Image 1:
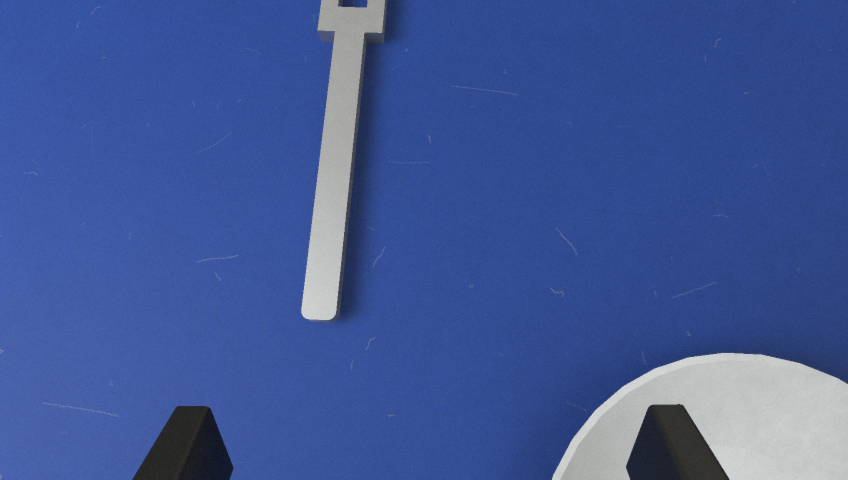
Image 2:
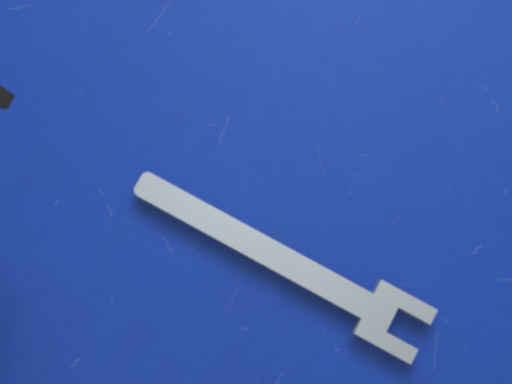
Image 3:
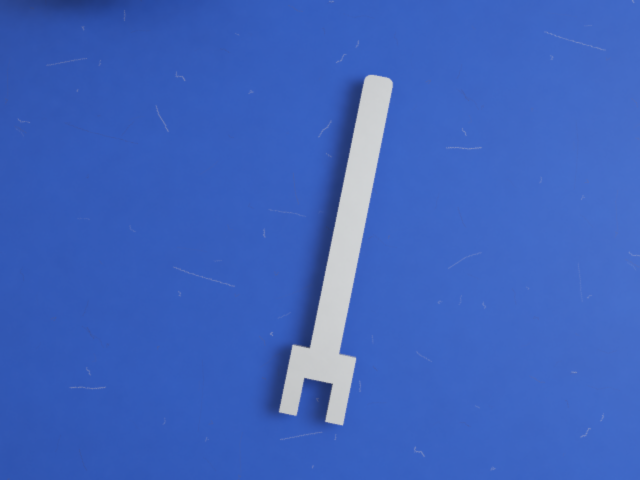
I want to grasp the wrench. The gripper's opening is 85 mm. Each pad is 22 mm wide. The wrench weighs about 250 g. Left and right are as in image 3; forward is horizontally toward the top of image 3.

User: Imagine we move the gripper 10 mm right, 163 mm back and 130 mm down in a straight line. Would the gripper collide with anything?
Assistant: Yes
